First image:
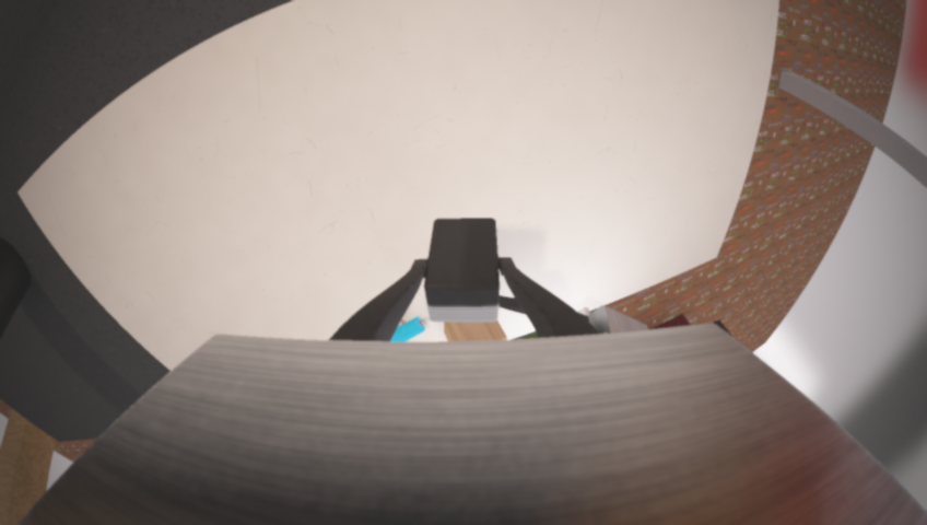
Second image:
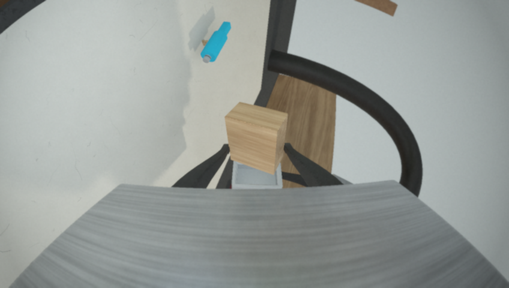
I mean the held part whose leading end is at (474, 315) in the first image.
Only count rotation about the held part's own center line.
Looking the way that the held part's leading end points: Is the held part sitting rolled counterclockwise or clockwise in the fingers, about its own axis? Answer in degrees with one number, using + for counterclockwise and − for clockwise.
-26

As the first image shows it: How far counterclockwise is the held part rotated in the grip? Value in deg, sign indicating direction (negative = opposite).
26
